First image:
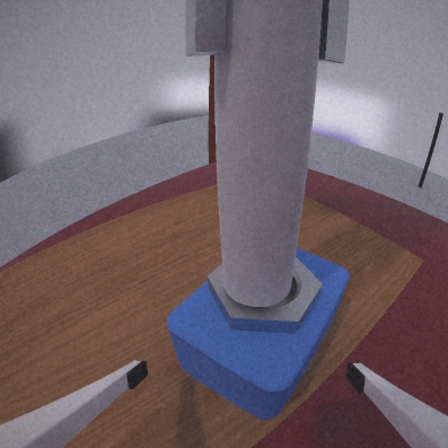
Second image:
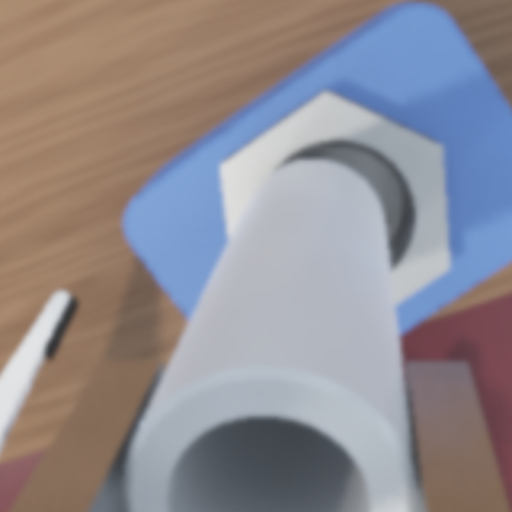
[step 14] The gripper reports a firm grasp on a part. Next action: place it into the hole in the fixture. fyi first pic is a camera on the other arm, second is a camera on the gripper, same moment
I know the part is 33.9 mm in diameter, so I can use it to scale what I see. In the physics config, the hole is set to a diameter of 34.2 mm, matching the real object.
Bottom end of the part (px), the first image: (257, 281)
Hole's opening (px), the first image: (265, 280)
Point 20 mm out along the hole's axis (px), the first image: (269, 249)
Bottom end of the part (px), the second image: (313, 228)
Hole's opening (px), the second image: (336, 218)
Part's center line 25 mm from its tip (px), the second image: (309, 257)
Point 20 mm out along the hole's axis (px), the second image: (338, 238)
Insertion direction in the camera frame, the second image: [-0.04, -0.30, 0.95]
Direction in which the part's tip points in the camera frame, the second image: [0.00, -0.30, 0.95]
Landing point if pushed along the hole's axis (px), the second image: (313, 226)
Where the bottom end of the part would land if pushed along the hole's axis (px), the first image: (257, 285)

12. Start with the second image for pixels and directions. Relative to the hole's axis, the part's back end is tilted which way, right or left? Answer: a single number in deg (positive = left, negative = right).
2

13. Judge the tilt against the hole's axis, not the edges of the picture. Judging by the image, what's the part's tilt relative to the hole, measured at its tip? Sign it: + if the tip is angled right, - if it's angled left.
2°

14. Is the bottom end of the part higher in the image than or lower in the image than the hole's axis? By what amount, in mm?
2.0 mm lower

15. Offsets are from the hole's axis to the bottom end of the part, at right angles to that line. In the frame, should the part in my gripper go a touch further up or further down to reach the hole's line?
up
